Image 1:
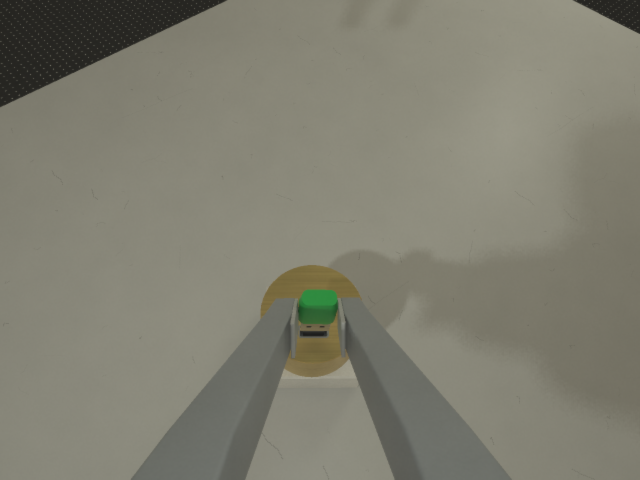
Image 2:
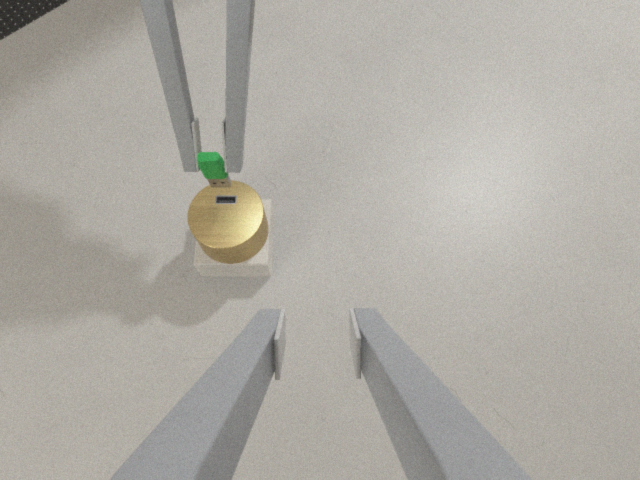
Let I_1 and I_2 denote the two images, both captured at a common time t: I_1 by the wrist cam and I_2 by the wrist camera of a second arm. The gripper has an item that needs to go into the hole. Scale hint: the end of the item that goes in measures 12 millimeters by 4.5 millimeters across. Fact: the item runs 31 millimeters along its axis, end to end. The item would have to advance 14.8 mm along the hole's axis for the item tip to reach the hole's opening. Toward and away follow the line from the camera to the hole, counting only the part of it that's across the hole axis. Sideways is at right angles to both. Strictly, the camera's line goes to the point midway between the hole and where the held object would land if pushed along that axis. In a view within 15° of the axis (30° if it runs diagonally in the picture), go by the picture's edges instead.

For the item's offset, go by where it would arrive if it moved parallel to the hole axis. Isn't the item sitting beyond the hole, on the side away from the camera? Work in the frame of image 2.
Yes
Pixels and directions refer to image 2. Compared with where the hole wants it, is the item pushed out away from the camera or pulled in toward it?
Pushed out
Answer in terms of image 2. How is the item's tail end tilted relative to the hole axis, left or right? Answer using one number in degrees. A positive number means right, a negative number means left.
-2
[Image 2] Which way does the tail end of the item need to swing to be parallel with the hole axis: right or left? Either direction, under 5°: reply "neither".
neither
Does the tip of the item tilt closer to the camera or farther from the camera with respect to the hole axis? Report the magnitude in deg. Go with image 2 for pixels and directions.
Closer, 1°
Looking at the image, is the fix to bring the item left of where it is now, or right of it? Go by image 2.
The fix is to bring it left.
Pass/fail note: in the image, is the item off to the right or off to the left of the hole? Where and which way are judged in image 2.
Off to the right
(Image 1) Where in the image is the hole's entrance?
[313, 331]
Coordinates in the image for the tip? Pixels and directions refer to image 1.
[314, 325]
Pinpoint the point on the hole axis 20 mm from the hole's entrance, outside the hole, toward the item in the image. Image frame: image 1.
[314, 315]
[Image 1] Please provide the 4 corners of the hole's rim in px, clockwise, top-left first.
[300, 326], [327, 326], [327, 336], [300, 336]
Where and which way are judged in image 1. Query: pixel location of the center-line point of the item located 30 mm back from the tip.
[319, 298]
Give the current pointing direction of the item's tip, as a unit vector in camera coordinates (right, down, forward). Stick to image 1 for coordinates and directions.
[-0.07, 0.50, 0.86]
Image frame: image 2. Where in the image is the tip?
[221, 184]
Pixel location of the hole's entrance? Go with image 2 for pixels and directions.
[225, 199]
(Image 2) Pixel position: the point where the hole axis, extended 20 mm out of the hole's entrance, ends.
[219, 183]
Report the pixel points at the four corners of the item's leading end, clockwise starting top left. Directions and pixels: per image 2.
[212, 181], [231, 181], [230, 187], [211, 187]
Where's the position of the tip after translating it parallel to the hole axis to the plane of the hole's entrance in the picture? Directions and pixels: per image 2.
[226, 196]
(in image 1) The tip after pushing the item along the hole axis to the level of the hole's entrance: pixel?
[313, 336]
